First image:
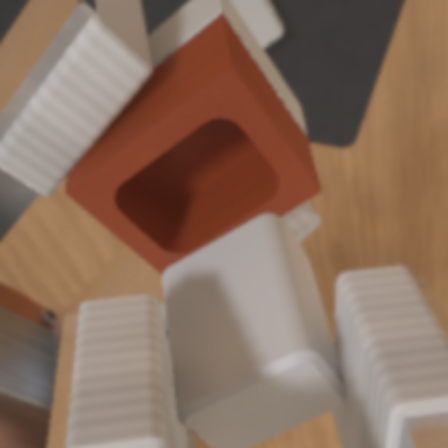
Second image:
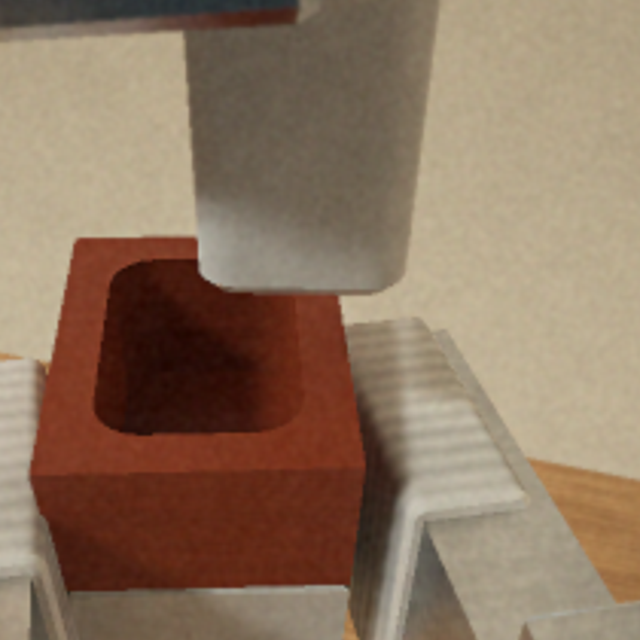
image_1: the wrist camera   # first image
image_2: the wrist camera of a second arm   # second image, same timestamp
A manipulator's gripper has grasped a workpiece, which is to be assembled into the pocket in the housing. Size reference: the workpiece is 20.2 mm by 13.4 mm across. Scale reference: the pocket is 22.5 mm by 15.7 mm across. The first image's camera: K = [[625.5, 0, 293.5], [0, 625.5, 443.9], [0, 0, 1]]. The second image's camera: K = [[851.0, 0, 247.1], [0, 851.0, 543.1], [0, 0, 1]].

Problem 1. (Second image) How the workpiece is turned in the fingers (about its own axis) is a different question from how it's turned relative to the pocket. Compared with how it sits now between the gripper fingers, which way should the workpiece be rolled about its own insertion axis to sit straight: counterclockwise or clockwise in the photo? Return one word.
clockwise

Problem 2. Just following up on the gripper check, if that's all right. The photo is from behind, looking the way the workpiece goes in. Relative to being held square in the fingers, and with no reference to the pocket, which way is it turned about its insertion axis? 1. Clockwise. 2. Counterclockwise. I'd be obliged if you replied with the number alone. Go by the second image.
2

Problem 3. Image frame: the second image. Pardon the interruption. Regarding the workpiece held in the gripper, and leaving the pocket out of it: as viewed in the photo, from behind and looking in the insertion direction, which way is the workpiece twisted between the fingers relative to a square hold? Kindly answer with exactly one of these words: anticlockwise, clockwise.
anticlockwise

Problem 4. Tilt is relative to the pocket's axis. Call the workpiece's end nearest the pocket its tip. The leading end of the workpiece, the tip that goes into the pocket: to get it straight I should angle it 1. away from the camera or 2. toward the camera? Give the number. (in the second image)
1

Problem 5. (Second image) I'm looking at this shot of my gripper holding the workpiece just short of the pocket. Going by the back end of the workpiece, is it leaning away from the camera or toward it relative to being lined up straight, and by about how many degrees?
Away from the camera, 2.9°

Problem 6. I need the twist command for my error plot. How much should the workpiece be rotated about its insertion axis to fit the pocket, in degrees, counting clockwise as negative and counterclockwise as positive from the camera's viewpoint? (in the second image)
5.2°

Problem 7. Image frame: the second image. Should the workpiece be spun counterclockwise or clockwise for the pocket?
Counterclockwise

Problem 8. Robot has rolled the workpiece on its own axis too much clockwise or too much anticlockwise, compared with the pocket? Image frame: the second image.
clockwise

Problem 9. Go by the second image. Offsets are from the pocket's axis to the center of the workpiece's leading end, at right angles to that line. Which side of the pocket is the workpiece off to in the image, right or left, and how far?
Right, 8.0 mm
